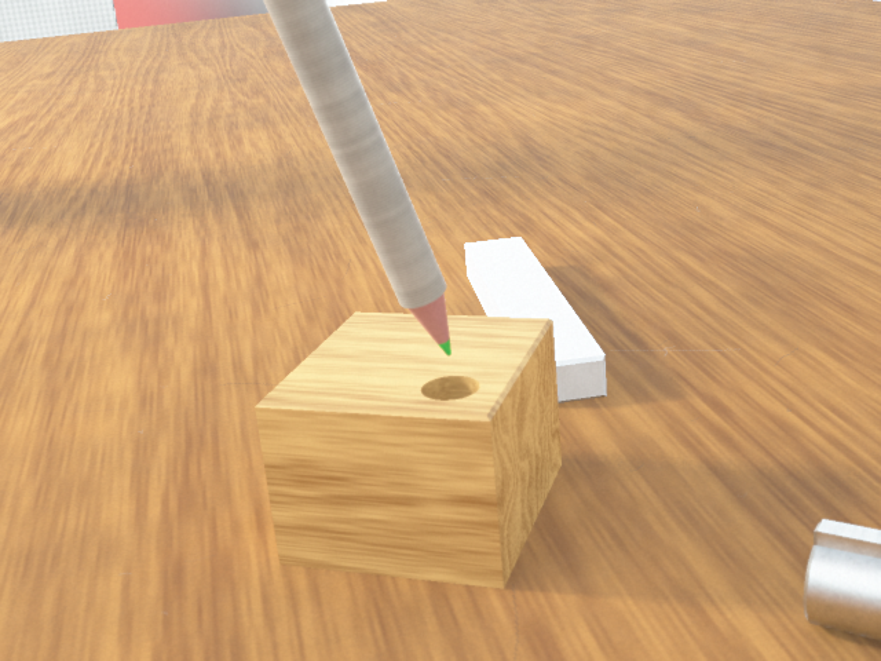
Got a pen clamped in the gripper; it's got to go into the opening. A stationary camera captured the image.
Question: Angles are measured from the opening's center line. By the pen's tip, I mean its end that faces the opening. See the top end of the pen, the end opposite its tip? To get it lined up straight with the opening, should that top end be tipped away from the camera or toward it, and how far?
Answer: Away from the camera, 8 degrees.

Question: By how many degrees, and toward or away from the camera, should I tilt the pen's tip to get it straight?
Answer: 8 degrees, toward the camera.

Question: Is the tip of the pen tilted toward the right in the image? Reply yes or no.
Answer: yes

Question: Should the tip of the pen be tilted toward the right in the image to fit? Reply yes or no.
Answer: no

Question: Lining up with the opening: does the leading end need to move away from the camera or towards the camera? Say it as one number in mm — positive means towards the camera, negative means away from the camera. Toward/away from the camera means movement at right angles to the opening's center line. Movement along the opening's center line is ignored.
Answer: 0
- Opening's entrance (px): [450, 387]
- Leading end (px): [449, 354]
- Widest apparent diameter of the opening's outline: 59 px
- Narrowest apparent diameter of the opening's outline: 24 px
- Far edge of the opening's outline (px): [449, 376]
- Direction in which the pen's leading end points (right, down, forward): [0.35, 0.82, 0.45]
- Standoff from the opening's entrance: 6 mm
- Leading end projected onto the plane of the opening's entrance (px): [452, 387]
